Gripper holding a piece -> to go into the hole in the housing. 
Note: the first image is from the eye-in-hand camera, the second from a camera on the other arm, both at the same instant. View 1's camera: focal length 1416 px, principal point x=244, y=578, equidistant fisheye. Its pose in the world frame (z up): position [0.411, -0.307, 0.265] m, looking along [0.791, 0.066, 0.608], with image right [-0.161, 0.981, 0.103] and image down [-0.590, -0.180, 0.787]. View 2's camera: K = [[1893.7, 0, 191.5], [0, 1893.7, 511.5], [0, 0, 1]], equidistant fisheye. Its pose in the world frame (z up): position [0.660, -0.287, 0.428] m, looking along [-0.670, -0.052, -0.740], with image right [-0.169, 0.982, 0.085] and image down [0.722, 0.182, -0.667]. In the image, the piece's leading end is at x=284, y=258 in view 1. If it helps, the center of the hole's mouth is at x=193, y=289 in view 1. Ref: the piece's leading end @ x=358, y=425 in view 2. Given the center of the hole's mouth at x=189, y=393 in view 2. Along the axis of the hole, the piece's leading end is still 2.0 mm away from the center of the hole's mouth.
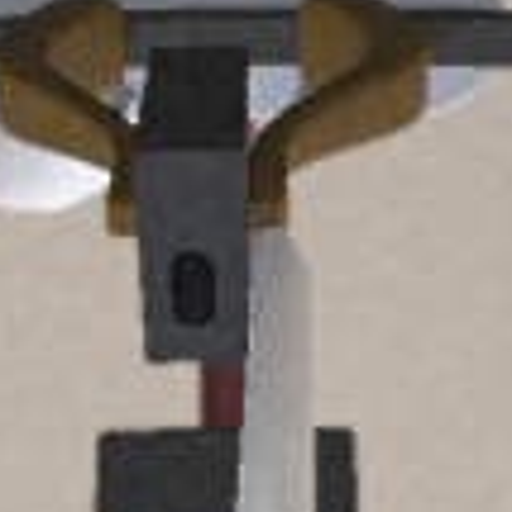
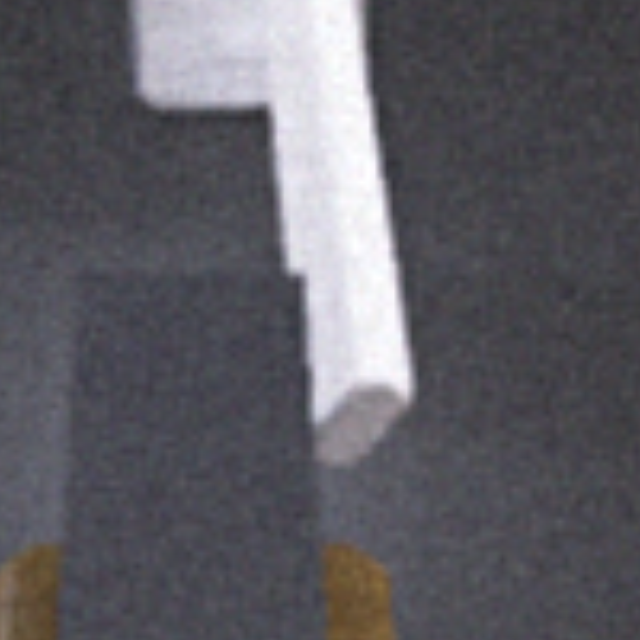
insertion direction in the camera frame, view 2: [0.00, 0.78, -0.63]
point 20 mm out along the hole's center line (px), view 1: x=186, y=373

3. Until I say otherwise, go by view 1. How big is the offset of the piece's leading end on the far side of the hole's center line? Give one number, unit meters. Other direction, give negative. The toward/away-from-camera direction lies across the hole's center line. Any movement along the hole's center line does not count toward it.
-0.006

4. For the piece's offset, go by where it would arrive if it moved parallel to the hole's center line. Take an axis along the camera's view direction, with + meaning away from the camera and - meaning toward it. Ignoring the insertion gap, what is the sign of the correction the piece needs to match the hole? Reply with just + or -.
+
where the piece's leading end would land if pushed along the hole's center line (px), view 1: x=283, y=251

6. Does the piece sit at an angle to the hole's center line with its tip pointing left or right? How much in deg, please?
right, 2 degrees

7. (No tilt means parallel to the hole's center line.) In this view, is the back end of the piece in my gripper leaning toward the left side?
Yes
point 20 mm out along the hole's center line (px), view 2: x=189, y=190

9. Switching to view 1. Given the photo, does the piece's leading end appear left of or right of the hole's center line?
right

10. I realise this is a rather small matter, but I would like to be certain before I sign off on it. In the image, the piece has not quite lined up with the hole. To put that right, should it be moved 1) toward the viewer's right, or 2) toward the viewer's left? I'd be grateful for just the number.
2

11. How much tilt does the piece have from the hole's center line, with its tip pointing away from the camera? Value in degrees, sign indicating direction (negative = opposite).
-1
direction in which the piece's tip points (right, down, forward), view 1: [0.04, -0.66, 0.75]
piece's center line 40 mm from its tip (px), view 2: x=313, y=59
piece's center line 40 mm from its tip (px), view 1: x=278, y=448
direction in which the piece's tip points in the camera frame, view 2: [0.03, 0.78, -0.62]

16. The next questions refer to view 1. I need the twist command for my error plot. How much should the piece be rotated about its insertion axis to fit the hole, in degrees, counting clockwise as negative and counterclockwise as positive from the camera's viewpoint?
-27°

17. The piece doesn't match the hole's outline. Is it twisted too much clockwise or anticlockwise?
anticlockwise
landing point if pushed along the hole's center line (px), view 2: x=359, y=448
